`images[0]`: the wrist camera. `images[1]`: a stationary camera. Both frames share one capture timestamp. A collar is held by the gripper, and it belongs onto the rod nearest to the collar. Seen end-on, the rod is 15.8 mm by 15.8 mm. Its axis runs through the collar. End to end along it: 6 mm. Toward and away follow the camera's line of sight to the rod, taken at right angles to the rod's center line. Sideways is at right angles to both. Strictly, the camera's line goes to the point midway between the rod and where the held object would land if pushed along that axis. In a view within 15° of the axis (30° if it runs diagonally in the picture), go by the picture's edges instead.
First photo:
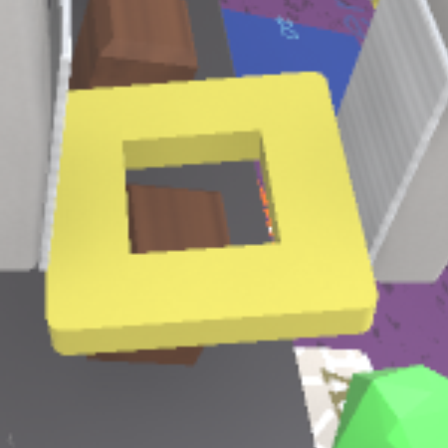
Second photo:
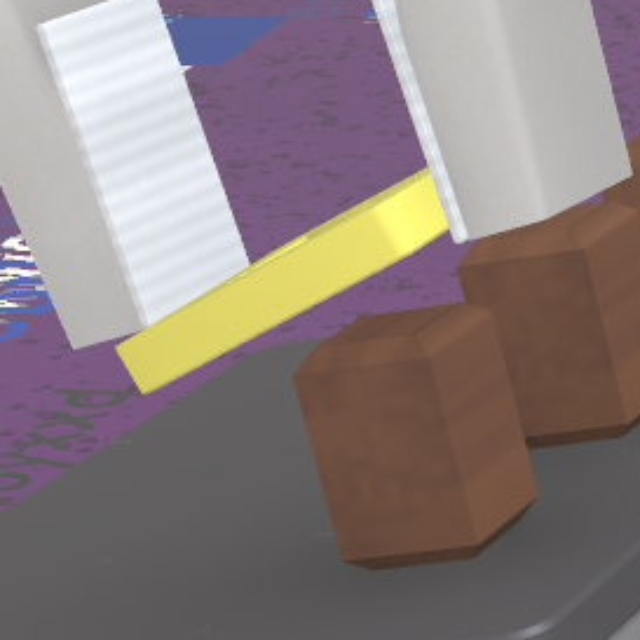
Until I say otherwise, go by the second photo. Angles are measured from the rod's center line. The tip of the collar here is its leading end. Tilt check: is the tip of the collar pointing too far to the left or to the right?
right

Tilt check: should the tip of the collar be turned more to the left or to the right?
left

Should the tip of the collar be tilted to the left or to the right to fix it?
The tip should be tilted to the left.

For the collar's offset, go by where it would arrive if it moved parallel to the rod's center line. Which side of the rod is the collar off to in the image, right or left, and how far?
Left, 1.8 mm

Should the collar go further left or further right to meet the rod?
right

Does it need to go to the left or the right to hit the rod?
right

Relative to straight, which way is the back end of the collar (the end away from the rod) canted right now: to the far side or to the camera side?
Far side

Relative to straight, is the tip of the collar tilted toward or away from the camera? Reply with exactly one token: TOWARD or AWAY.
TOWARD

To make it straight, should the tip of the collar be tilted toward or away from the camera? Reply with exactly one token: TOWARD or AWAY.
AWAY

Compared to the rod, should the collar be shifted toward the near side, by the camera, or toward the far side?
Toward the far side, 3.8 mm.

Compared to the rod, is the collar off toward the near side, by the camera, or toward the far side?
Toward the near side, 3.8 mm.
